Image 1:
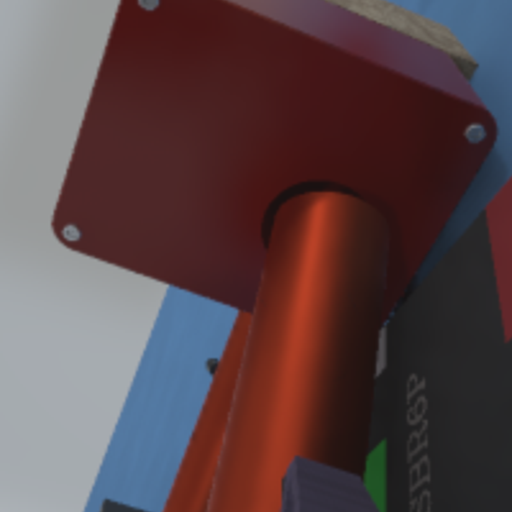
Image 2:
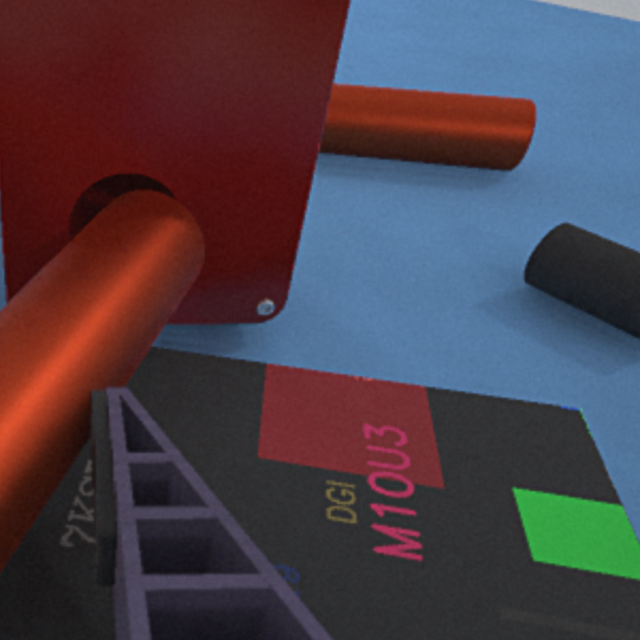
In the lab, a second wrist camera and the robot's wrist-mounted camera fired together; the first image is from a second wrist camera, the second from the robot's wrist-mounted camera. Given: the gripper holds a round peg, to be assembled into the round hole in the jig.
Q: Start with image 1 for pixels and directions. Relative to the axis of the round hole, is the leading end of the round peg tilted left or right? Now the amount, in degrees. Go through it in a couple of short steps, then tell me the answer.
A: Leading end at (332, 225)
50 mm back along its center line: (295, 447)
If it were straight, that would be at (350, 379)
The difference has a component of 63.9 px left
At about 6.01 px/mm, that's 63.9 / 6.01 = 10.6 mm
Its tail end leans asin(10.6 / 50) = 12° that way, so its leading end points right
=> 12 degrees right
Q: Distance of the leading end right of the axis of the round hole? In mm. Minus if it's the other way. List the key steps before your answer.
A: Leading end at (332, 225), round hole at (317, 231)
Gap along the axis ≈ 5.3 mm
Pushed straight in, it lands at (331, 213)
Its miss has a component of 15.3 px right
Scale that way ≈ 4.42 px/mm
Offset = 15.3 / 4.42 = 3.5 mm
=> 3.5
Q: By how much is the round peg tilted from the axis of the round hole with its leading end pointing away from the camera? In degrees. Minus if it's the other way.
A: -22
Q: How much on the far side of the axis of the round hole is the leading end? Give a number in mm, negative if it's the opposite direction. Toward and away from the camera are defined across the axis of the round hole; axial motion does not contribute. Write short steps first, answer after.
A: Image 1: leading end at (332, 225), round hole at (317, 231)
Image 2: leading end at (151, 243), round hole at (125, 228)
Let g be the gap along the axis, d the offset away from image 1's camera, and s the offset to the right in image 1
s ≈ 3.5 mm
In image 1 it looks -1.1 mm out along the axis: 0.49 g + 0.87 d - 0.02 s = -1.1
In image 2 it looks 5.1 mm across the axis (right is positive): -0.95 d + 0.32 s = 5.1
Solving: g = 5.3 mm, d = -4.2 mm
=> -4.2
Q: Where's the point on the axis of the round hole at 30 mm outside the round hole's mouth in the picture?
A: (323, 308)
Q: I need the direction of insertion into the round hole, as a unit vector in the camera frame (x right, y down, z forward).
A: [0.04, -0.45, 0.89]
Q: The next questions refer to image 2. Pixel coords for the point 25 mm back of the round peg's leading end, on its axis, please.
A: (107, 295)
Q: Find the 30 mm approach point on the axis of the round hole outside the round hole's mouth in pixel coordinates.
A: (136, 297)
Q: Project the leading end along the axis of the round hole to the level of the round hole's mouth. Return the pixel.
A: (149, 232)
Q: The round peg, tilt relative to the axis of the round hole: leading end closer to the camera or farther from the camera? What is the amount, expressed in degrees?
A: 6 degrees farther
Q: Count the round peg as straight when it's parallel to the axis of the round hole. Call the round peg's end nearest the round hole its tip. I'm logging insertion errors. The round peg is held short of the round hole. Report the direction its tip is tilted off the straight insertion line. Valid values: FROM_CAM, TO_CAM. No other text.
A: FROM_CAM
